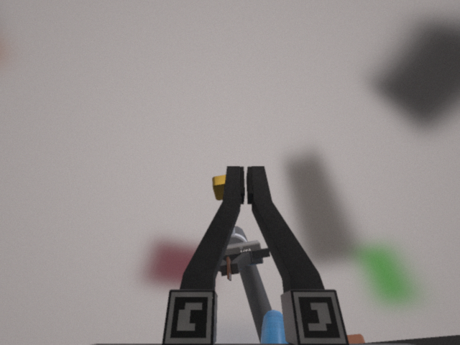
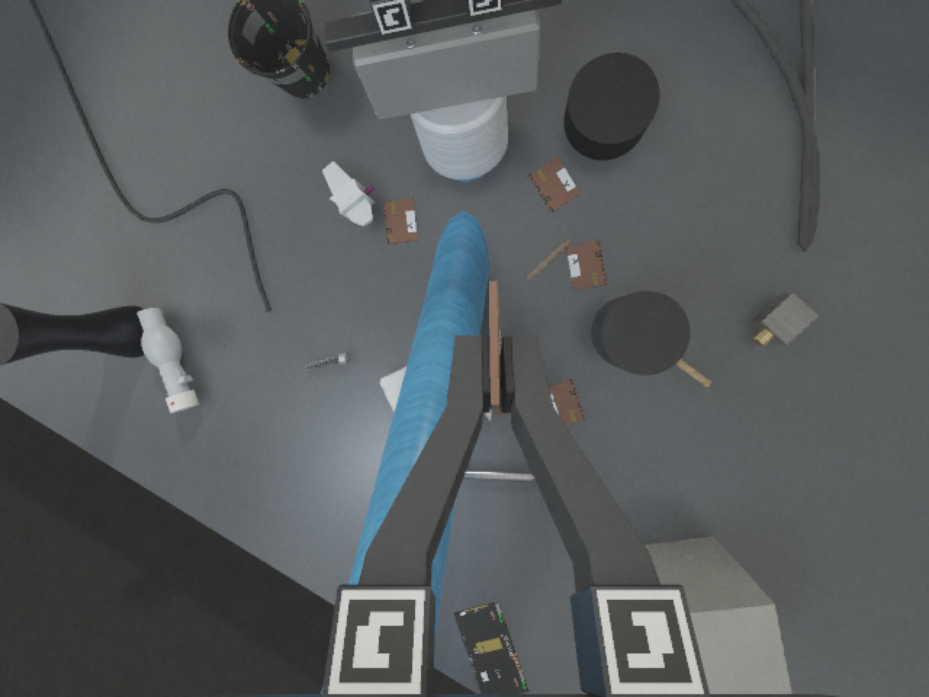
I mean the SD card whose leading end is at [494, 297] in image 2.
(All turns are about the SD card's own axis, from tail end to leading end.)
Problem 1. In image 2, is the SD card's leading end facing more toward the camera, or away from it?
Away

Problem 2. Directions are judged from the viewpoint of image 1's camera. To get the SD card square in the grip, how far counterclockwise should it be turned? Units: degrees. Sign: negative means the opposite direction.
+6
